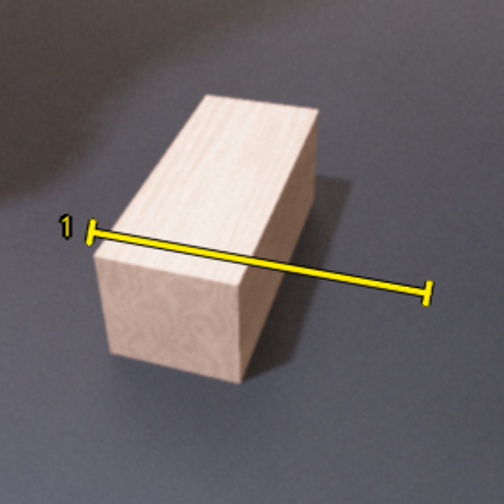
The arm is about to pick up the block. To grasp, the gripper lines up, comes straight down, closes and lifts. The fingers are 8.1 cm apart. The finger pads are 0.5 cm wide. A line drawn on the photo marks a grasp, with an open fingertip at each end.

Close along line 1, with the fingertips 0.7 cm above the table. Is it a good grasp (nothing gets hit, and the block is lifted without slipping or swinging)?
Yes.
